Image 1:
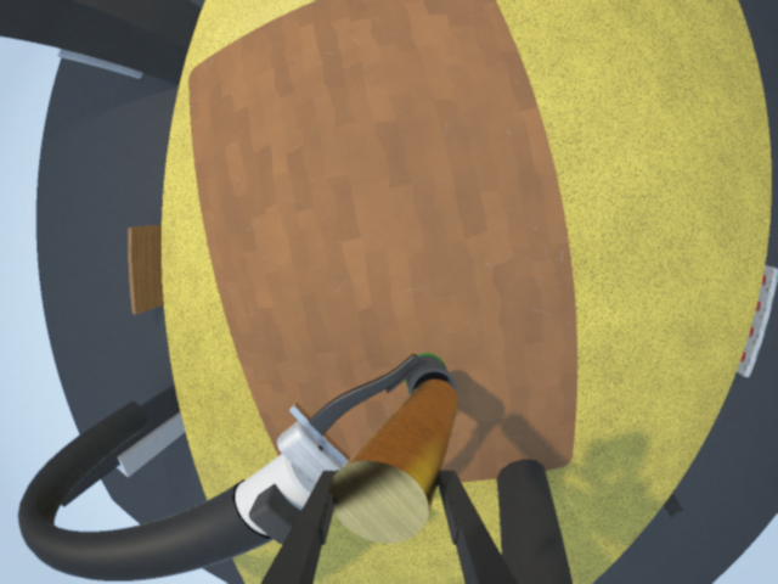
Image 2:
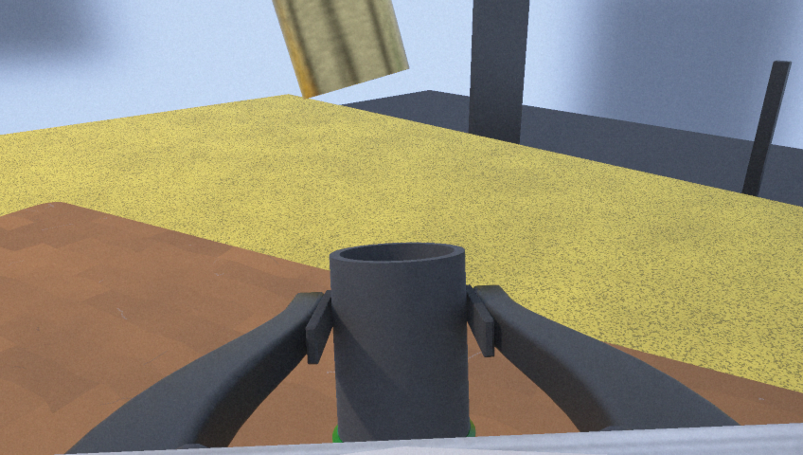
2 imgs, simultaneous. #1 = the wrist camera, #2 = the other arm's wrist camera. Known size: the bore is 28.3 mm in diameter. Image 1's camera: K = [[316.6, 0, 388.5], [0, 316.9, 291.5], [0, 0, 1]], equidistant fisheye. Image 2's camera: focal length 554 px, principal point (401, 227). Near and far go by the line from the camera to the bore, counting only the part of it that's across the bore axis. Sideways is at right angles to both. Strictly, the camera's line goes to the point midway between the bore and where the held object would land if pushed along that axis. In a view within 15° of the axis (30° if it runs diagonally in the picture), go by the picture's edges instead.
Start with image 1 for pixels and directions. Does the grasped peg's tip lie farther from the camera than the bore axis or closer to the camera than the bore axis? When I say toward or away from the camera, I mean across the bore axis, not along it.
Closer
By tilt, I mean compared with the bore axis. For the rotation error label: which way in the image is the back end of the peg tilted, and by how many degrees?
Left, 13°
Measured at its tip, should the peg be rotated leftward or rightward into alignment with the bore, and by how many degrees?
Leftward, 13°
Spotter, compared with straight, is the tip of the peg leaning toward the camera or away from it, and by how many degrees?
Away from the camera, 11°
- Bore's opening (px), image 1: (433, 391)
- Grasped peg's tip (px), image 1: (435, 402)
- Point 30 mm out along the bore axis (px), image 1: (440, 406)
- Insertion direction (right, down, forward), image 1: [0.00, 0.00, 1.00]
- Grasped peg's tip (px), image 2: (356, 84)
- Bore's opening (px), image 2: (397, 251)
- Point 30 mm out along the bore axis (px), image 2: (392, 127)
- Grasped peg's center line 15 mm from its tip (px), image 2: (337, 19)
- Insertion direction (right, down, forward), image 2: [0.04, 0.99, 0.10]
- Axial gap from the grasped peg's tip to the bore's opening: 40.6 mm
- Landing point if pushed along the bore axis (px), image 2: (364, 252)
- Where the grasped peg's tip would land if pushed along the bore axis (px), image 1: (426, 382)
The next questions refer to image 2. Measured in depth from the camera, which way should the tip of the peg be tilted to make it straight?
Toward the camera
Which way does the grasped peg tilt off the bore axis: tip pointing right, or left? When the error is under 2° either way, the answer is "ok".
Right
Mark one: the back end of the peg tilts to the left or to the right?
left
